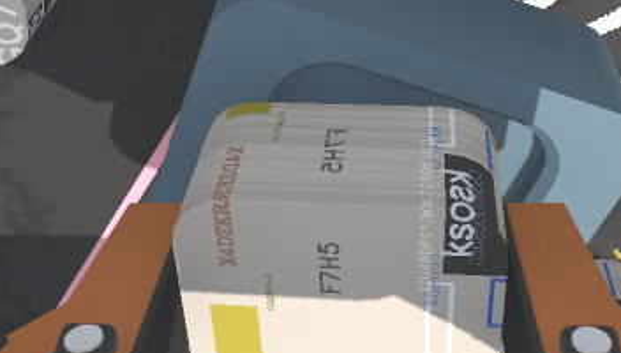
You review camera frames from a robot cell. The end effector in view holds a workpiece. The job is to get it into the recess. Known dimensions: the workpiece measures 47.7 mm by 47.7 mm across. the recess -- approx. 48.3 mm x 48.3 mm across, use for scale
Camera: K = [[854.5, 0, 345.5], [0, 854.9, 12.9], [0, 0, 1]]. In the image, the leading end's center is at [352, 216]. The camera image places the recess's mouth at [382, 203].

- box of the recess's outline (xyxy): [216, 58, 567, 322]
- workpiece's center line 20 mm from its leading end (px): [342, 308]
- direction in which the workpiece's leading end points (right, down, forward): [0.08, -0.49, 0.87]
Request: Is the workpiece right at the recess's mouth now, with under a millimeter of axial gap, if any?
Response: no
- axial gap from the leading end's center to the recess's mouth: 5 mm
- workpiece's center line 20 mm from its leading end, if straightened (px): [348, 310]
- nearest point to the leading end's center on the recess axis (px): [382, 224]
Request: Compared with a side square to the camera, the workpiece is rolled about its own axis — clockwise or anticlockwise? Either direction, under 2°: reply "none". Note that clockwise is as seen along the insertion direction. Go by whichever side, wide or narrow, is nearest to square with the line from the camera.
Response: anticlockwise
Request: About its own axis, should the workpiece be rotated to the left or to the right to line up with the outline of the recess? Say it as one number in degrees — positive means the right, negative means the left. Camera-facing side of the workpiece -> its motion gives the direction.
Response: +21.6
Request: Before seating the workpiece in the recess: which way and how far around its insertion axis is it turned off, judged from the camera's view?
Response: counterclockwise 21.6°
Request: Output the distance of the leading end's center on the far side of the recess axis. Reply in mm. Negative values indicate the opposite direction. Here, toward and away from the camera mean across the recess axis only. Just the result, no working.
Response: -2
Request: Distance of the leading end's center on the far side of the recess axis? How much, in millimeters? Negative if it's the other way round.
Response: -2
